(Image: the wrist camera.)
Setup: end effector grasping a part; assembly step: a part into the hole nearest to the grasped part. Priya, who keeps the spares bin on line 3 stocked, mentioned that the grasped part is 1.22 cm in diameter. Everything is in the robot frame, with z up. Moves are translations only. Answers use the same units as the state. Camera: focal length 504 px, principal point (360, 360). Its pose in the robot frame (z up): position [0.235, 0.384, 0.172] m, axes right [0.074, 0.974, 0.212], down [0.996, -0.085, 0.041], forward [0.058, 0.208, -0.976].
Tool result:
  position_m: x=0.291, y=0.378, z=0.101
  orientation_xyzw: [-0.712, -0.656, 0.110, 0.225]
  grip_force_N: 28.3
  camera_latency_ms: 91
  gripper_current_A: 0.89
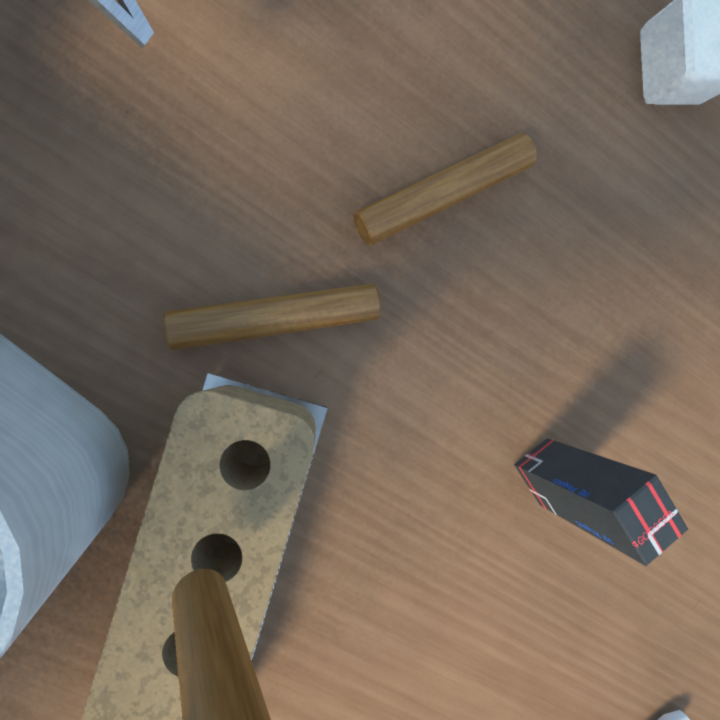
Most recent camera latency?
91 ms

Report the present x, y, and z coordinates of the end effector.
x=0.291, y=0.378, z=0.101

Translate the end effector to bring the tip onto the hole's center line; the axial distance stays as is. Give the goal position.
x=0.290, y=0.378, z=0.101
